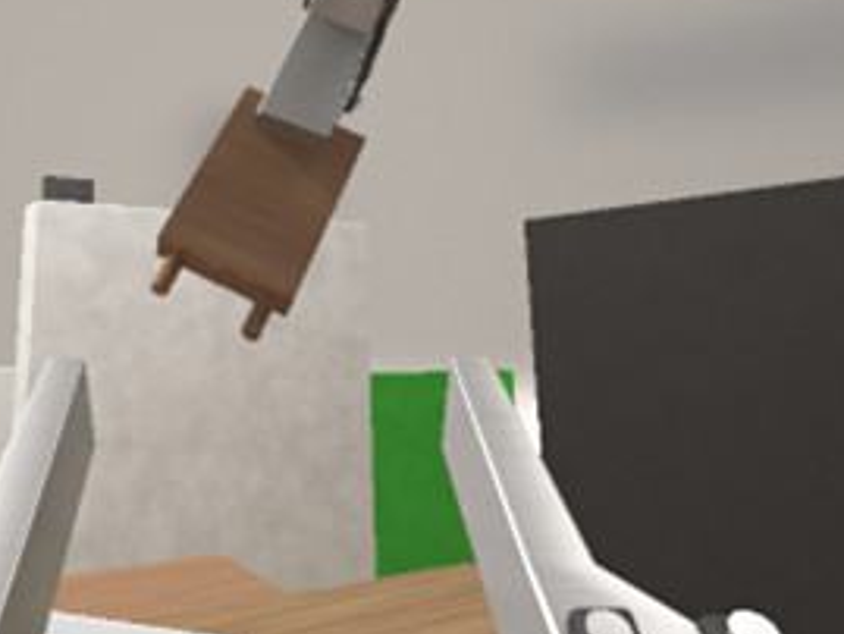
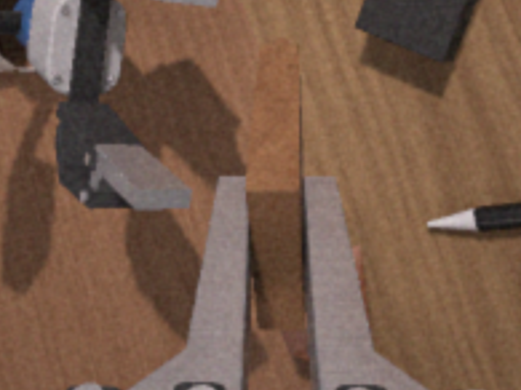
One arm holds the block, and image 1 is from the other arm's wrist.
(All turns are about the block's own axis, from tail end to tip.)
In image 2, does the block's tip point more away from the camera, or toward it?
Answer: away
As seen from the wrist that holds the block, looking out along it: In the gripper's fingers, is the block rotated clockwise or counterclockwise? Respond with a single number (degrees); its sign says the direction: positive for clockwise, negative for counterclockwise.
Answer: -2
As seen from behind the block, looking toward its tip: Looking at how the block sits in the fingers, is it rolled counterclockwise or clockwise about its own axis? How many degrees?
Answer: counterclockwise, 2 degrees
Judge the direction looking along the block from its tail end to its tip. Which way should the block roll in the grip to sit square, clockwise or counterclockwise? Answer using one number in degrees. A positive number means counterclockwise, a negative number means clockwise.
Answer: -2
